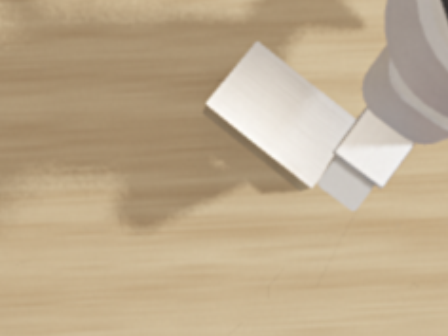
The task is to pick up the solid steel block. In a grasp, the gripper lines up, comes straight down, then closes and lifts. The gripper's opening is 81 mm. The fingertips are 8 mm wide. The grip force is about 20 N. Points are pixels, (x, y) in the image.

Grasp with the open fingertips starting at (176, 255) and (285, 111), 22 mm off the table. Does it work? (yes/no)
no
